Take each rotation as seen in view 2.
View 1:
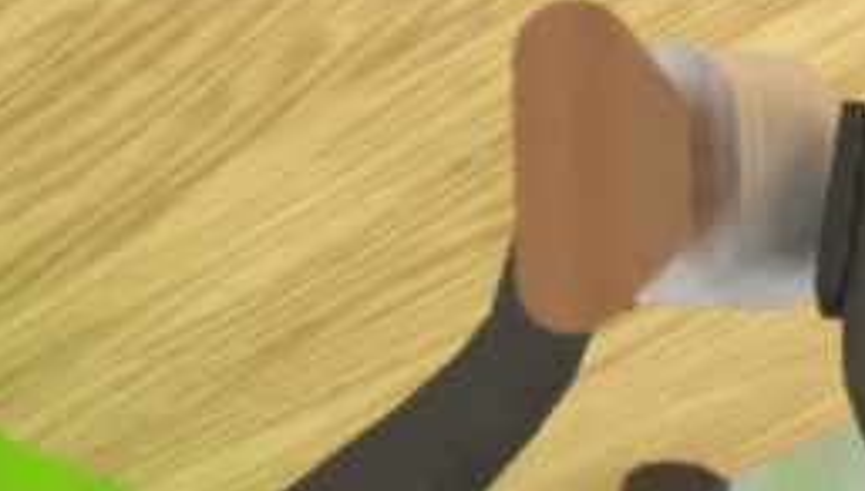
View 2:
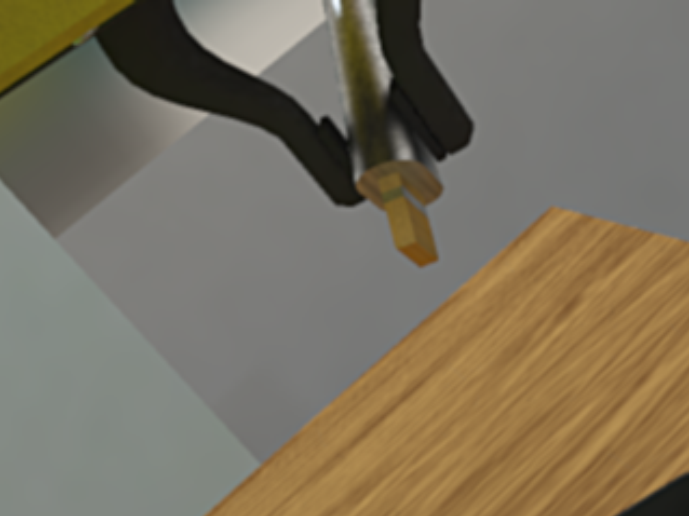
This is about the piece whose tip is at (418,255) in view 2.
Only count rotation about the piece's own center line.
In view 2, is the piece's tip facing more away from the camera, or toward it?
toward
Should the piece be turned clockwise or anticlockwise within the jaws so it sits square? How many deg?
anticlockwise, 6.7°
